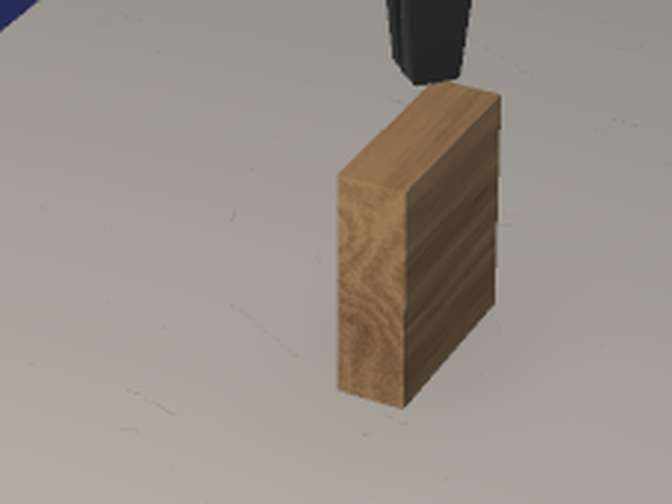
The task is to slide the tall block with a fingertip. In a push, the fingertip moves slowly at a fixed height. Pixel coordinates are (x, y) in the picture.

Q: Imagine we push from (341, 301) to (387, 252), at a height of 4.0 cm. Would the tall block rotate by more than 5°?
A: No.
